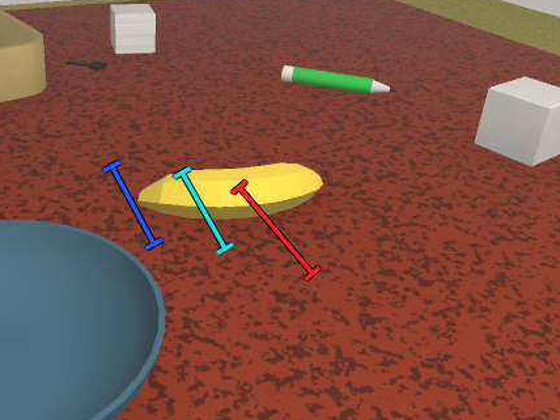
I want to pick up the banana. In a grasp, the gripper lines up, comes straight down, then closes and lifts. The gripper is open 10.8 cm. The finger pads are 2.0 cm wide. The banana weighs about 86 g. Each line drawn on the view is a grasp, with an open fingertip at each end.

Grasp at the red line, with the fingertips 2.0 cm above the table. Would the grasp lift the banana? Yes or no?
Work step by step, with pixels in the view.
Open fingertips: [239, 187] and [312, 273]
Way in: a finger hits the banana at [243, 173].
Answer: No
